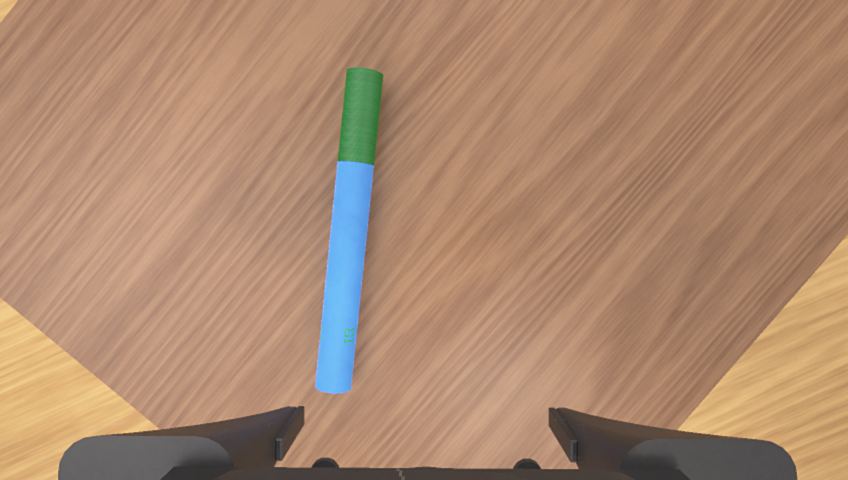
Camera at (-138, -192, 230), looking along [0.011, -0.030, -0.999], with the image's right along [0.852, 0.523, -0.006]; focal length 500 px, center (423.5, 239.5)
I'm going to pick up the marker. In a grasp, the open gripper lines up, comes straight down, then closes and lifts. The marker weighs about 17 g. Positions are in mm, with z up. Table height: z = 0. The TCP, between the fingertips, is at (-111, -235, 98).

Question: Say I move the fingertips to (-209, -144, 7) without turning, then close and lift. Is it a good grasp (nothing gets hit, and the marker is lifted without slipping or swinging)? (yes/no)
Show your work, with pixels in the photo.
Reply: Open fingertips: (272, 46) and (419, 46)
Their height above the table: 7 mm
Way in: clear.
Between the pads: nothing. They close 9 mm to the side of it.
Answer: no
